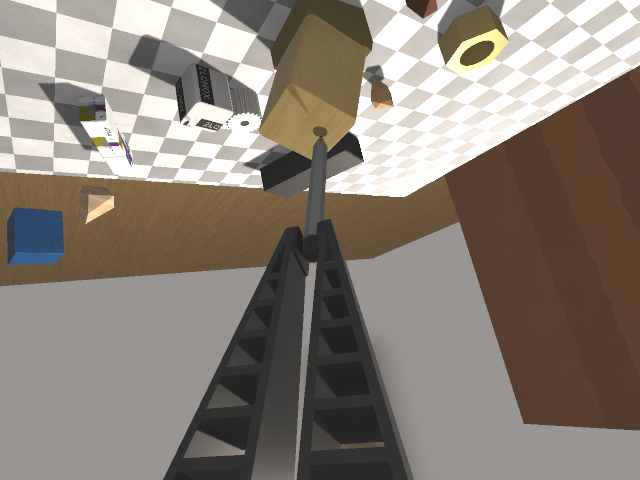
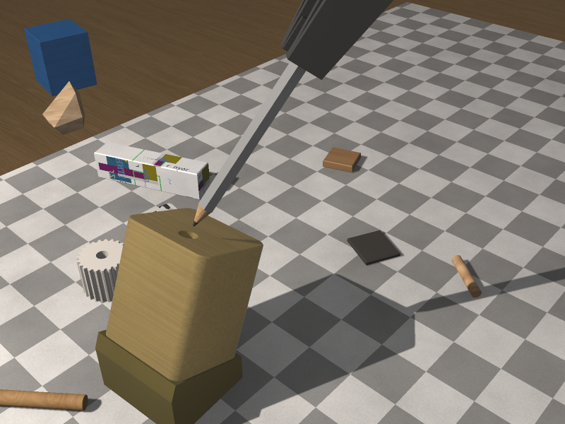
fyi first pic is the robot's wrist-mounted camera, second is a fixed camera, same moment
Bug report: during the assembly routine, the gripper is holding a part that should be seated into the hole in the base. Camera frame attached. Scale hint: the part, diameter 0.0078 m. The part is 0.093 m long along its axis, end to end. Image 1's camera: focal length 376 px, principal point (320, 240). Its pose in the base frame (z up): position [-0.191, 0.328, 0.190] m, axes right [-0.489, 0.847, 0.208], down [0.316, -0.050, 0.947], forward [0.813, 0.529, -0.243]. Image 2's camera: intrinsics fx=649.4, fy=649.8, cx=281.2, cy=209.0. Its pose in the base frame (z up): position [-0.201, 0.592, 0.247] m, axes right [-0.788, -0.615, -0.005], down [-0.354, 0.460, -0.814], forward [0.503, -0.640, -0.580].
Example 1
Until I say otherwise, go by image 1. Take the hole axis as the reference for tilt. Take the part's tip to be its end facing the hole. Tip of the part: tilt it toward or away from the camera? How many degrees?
Toward, 20°
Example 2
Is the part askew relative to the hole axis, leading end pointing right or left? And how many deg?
3 degrees left
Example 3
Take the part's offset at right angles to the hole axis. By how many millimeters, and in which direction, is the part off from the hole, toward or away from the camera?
1.7 mm toward the camera
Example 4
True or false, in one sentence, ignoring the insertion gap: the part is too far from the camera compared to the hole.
False, it is not too far from the camera.
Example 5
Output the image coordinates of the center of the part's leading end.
(321, 136)
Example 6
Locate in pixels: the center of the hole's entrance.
(320, 131)
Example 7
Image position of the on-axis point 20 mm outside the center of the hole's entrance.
(314, 159)
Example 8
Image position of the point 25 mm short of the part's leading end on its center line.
(319, 160)
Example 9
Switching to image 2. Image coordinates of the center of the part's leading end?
(193, 225)
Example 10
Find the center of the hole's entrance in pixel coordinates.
(188, 234)
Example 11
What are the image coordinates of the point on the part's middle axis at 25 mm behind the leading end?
(223, 179)
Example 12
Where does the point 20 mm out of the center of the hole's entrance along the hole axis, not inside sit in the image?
(198, 190)
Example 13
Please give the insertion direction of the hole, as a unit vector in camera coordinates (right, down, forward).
[-0.25, 0.93, 0.27]
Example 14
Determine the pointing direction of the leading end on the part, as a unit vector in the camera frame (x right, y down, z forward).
[-0.54, 0.76, 0.37]
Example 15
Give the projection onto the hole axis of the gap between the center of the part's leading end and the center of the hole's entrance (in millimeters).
4.8
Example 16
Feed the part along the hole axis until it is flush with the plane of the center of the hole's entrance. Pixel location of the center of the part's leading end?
(191, 236)
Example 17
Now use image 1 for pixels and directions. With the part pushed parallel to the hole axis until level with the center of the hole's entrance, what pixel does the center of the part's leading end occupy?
(322, 130)
